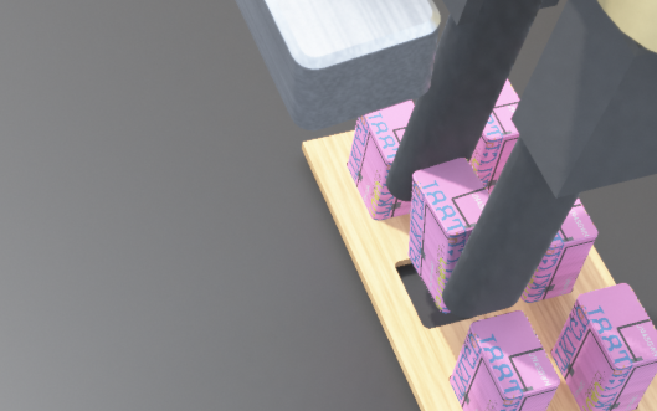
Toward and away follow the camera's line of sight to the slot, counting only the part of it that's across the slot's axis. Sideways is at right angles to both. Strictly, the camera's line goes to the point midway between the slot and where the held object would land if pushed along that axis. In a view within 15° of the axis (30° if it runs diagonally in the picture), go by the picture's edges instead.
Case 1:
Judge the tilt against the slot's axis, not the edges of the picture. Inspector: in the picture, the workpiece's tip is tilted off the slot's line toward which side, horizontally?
Right

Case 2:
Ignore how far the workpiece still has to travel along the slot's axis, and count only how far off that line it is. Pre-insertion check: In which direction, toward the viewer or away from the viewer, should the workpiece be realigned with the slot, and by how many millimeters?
Away from the viewer, 6.1 mm

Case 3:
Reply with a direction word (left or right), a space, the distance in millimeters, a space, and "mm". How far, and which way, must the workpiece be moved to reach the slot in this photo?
left 2.7 mm

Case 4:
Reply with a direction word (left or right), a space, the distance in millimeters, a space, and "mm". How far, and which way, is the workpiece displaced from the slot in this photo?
right 2.7 mm
